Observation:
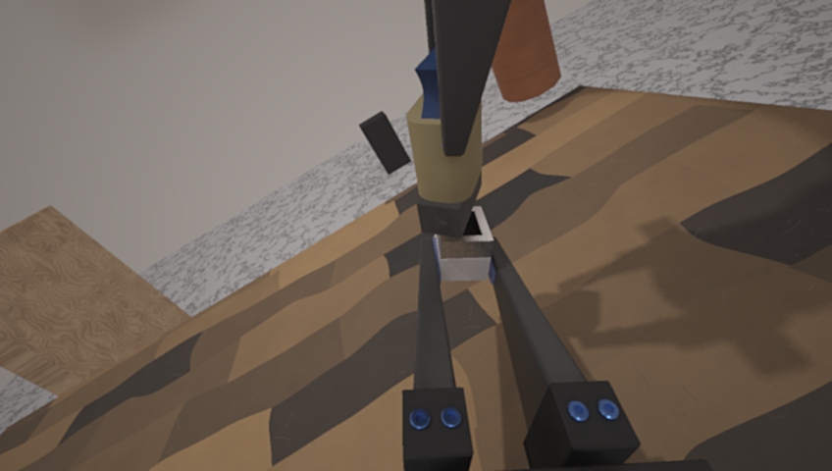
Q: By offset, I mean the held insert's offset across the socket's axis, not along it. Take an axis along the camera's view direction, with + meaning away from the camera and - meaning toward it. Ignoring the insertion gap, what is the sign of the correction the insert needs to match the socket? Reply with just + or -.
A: +
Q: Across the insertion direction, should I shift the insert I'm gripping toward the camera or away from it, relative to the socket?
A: I should shift it away from the camera.
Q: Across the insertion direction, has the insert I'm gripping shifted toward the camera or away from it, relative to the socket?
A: It has shifted toward the camera.
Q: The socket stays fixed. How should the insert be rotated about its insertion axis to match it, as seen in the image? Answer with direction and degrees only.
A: counterclockwise 24 degrees
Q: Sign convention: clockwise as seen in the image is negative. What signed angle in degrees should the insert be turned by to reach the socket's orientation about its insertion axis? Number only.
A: 24
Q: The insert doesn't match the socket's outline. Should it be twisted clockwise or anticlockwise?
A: anticlockwise
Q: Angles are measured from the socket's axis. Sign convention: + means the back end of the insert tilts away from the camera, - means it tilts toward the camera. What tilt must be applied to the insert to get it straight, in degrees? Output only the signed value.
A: +9
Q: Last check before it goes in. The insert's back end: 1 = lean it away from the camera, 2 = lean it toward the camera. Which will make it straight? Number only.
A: 1
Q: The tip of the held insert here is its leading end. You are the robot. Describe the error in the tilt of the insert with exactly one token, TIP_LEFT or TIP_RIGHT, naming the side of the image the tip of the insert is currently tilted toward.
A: TIP_RIGHT
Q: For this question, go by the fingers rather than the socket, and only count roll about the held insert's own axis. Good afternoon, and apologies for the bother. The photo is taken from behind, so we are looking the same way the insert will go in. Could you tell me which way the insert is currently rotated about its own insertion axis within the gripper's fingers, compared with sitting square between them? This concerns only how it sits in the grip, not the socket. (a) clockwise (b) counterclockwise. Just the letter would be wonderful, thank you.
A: a
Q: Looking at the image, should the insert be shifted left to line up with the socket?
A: No
